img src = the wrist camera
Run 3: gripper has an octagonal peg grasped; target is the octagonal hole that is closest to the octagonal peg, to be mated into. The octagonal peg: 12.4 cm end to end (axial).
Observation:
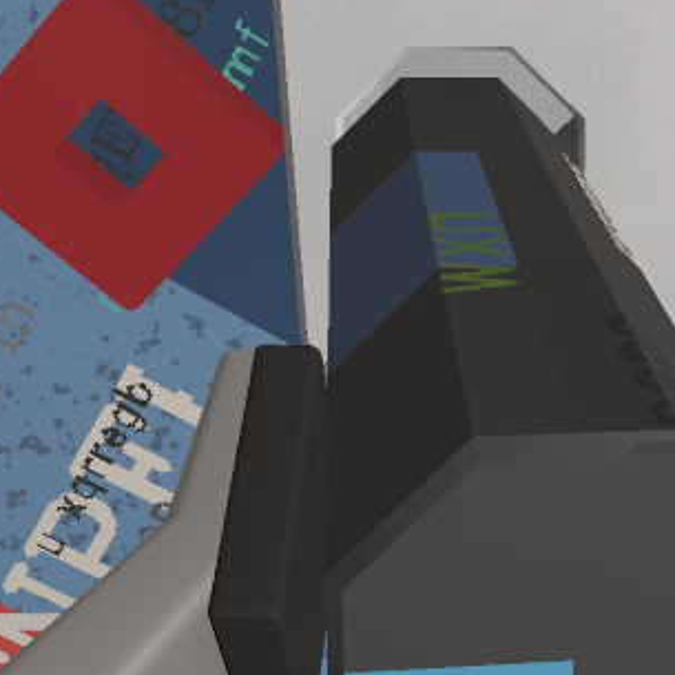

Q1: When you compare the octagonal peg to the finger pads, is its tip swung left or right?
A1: Left
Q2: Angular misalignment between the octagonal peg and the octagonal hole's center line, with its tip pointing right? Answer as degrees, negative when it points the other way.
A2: -7
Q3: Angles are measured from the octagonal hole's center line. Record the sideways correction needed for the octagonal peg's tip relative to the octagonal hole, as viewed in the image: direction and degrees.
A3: Right, 7°
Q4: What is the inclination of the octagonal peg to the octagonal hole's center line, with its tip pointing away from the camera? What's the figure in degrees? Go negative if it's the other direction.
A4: +5
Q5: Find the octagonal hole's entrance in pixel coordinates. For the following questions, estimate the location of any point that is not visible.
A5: (461, 168)
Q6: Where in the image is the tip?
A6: (448, 190)
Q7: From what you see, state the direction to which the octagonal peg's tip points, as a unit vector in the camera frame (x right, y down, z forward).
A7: [-0.14, -0.37, 0.92]
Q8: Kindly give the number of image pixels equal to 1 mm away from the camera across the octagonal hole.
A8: 6.1
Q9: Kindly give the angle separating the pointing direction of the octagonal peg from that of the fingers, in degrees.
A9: 31°
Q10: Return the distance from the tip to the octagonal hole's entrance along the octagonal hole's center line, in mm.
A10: 10.5 mm
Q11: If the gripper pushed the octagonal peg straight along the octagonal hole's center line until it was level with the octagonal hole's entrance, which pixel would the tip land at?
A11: (453, 168)
